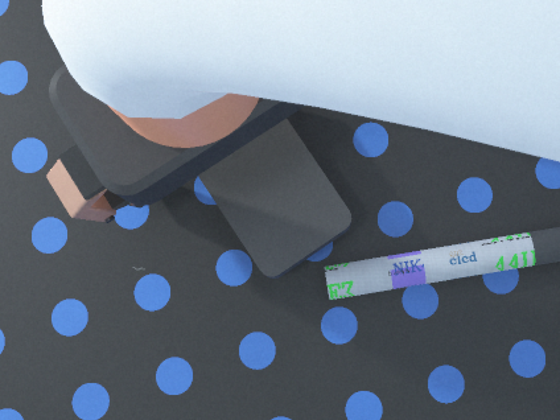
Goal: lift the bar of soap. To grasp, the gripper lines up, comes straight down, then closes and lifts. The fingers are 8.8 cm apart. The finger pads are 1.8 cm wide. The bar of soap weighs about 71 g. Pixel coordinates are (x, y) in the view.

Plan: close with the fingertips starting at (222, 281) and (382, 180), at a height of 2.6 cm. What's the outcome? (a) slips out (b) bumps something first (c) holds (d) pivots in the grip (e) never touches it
e
